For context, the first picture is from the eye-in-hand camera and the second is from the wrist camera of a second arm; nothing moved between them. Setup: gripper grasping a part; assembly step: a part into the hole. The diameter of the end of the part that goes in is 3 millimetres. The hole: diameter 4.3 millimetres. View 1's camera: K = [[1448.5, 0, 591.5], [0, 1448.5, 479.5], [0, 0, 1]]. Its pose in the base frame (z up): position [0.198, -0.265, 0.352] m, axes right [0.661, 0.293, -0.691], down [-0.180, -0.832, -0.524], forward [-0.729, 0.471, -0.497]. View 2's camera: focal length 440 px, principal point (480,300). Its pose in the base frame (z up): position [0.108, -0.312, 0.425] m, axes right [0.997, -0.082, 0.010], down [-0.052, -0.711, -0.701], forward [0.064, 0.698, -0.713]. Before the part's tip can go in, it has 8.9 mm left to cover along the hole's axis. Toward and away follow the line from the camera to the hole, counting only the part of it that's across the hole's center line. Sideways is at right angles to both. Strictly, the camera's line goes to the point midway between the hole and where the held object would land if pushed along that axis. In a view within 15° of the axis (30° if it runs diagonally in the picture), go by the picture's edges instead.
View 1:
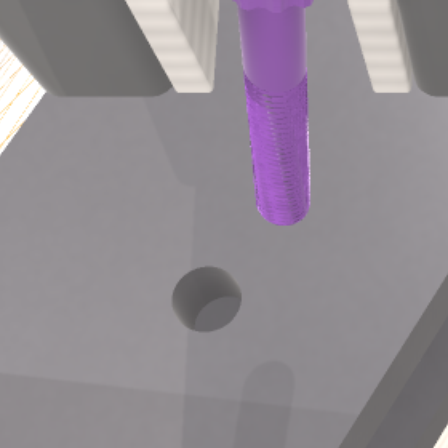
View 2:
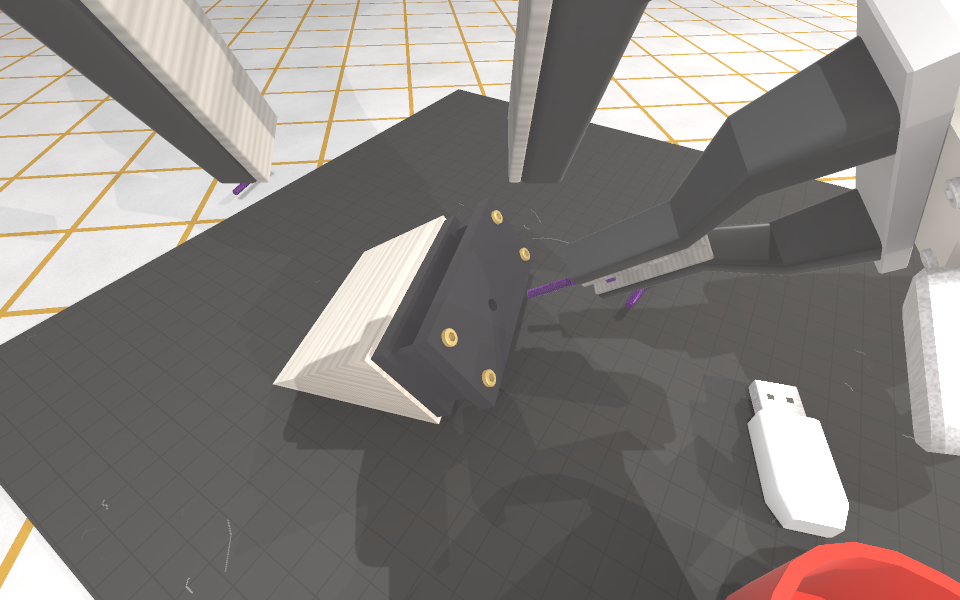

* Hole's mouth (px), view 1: (206,299)
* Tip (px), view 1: (283,202)
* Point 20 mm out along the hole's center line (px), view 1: (98,148)
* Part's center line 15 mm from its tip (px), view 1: (273,48)
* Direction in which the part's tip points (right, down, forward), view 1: [-0.17, 0.29, 0.94]
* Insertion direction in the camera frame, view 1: [0.00, 0.24, 0.97]
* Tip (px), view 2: (528,294)
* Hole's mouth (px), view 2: (492,304)
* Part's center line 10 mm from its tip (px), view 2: (559,284)
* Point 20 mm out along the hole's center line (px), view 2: (550,284)
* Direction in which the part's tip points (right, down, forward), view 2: [-0.87, 0.29, 0.41]
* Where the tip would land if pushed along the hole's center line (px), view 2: (504,302)
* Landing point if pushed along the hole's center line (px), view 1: (313,264)
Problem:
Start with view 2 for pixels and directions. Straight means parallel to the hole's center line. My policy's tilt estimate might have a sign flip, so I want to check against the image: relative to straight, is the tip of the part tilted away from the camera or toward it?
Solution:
The tip is tilted toward the camera.
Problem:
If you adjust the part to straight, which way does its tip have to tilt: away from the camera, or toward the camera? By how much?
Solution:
Away from the camera, 10 degrees
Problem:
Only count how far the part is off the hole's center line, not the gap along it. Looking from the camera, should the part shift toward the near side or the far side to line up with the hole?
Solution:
Near side
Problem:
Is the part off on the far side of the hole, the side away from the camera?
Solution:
Yes
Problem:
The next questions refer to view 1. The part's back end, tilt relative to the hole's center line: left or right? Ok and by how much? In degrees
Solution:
Right, 10°
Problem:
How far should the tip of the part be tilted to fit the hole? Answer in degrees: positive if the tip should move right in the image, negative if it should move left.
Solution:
+10°
